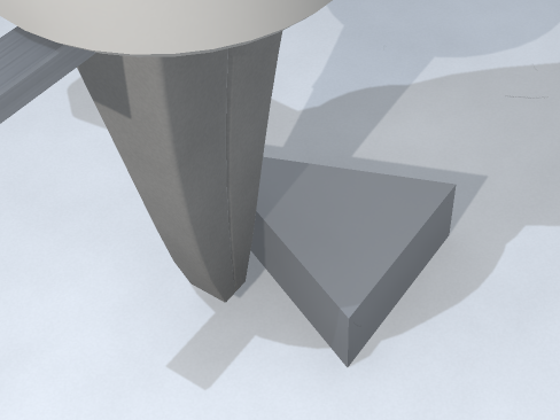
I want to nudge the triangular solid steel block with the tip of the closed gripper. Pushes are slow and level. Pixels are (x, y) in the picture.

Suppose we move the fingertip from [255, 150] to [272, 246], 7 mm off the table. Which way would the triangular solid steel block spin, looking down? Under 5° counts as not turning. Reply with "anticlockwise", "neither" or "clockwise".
anticlockwise
